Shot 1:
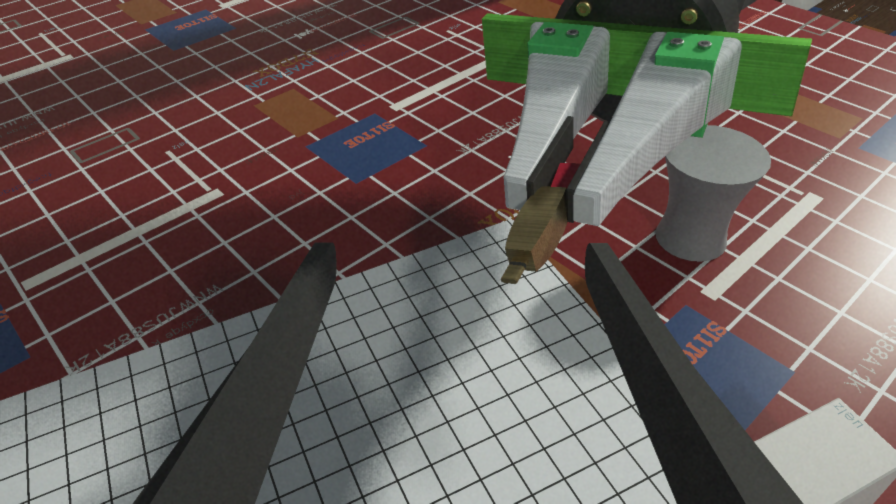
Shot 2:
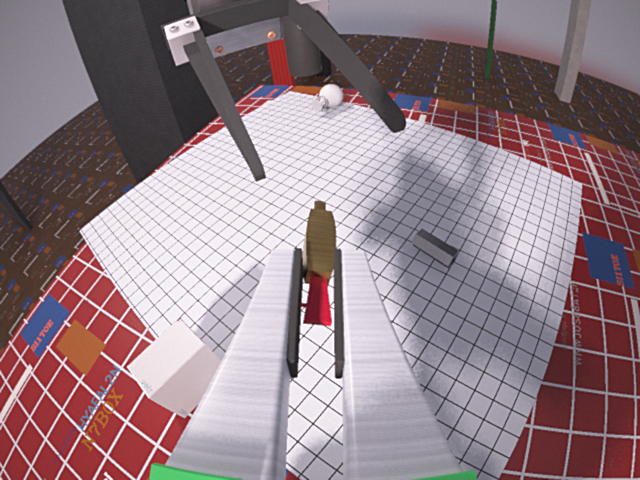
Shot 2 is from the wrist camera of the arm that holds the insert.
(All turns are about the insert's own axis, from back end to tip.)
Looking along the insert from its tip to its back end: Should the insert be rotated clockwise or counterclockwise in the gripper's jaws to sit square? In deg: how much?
clockwise, 10°
